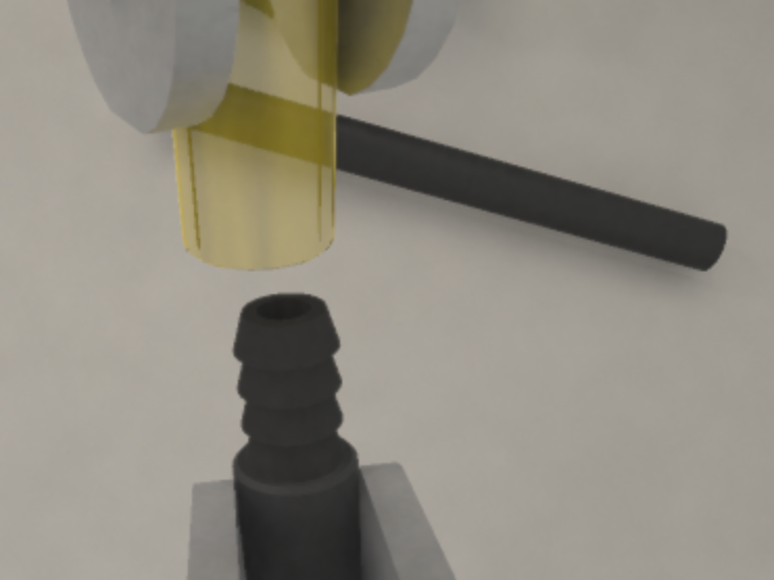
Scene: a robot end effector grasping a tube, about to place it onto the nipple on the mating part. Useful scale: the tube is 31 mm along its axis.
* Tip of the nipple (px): (283, 308)
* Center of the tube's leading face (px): (258, 239)
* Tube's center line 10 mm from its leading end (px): (253, 116)
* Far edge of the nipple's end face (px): (282, 293)
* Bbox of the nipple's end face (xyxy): [240, 292, 326, 326]
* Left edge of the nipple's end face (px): (240, 312)
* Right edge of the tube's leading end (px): (334, 236)
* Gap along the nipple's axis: 7.2 mm
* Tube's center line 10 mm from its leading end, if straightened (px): (247, 113)
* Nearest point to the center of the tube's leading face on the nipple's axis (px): (277, 230)
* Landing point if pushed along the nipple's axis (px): (265, 318)
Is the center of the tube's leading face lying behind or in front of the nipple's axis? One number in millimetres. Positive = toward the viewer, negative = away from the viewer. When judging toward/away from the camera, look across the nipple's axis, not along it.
2.0
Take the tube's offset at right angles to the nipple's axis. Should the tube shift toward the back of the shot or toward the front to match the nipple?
Toward the back
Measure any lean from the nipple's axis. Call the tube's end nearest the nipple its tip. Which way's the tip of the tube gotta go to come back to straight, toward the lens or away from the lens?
Toward
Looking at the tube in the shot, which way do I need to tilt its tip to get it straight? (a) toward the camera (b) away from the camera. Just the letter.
a
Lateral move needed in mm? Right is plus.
1.7 mm
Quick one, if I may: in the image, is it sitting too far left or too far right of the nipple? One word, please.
left
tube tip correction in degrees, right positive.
3
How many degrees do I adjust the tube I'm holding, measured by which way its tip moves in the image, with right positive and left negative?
3°
